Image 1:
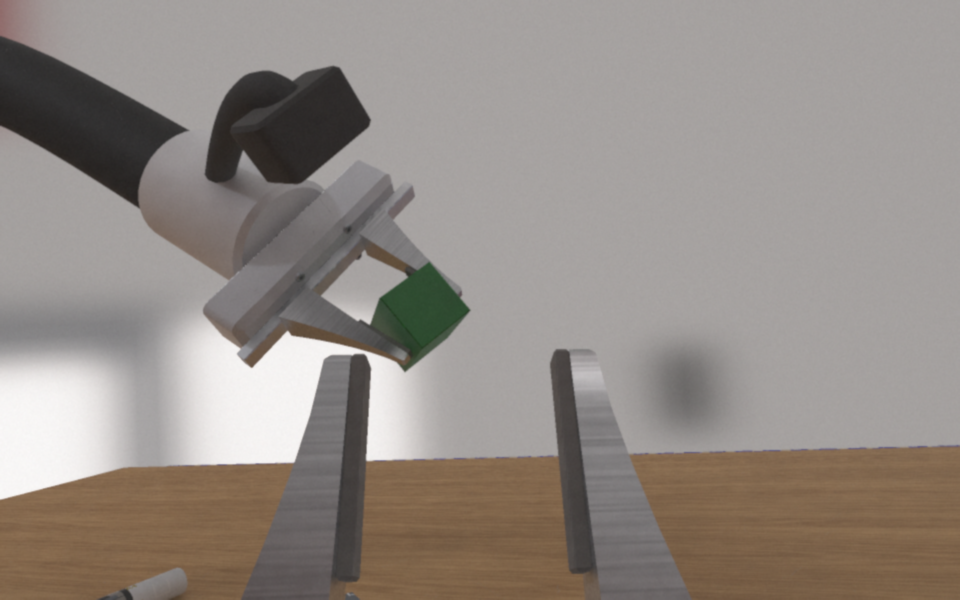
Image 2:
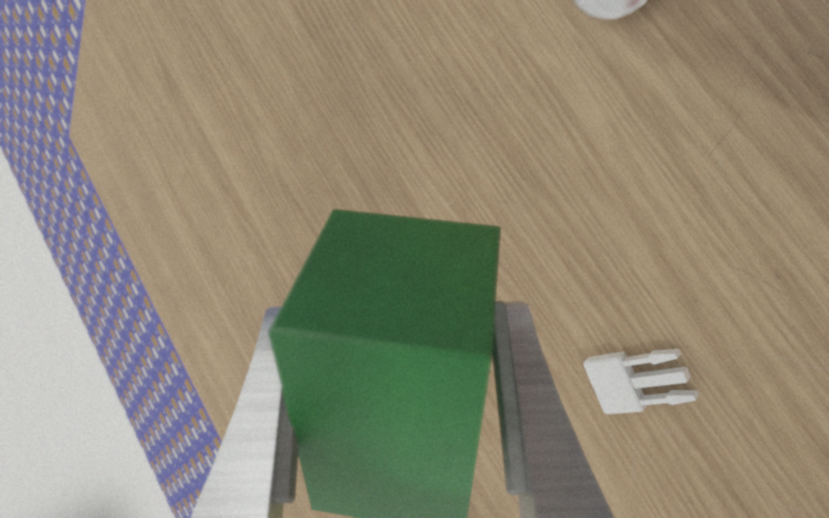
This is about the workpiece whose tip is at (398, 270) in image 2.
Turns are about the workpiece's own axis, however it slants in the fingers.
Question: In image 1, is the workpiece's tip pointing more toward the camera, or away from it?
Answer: Toward
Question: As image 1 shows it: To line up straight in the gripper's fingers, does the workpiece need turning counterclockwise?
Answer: Yes
